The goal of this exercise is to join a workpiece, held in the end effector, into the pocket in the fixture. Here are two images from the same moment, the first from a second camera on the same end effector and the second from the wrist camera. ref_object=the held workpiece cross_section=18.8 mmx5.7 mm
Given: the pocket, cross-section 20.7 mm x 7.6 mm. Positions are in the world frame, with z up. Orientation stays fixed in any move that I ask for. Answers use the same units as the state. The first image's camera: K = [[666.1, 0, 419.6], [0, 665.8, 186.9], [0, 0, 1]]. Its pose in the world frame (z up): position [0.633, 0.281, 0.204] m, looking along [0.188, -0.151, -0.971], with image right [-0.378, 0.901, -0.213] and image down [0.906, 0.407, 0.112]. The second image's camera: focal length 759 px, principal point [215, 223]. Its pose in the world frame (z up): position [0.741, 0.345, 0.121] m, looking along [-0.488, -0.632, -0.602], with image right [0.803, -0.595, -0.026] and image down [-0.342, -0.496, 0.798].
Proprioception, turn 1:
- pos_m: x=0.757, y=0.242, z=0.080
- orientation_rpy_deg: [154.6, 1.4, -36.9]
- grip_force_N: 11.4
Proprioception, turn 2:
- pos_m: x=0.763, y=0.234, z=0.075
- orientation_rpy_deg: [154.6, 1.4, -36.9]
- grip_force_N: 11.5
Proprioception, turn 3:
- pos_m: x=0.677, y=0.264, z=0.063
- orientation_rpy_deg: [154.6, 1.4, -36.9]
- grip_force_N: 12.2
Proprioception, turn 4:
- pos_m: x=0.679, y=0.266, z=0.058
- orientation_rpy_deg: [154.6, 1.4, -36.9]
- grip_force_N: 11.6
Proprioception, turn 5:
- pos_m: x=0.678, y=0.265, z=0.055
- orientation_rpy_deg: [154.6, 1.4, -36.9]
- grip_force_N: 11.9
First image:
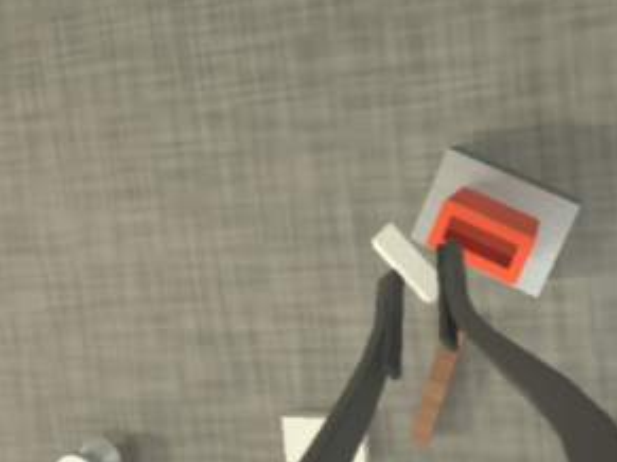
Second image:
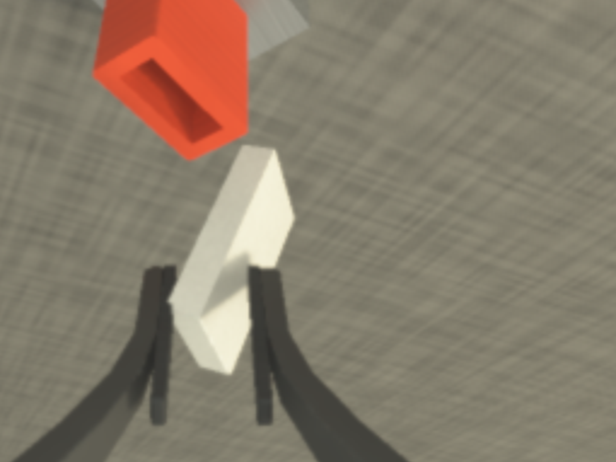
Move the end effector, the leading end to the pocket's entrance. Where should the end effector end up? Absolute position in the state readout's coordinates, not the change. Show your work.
Now at x=0.678, y=0.265, z=0.055
Move by x=-0.011, y=0.014, z=-0.014
x: 0.678 - 0.011 = 0.667
y: 0.265 + 0.014 = 0.279
z: 0.055 - 0.014 = 0.041
Answer: x=0.667, y=0.279, z=0.041
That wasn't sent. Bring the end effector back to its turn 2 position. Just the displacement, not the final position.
x=0.085, y=-0.031, z=0.020
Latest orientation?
[154.6, 1.4, -36.9]
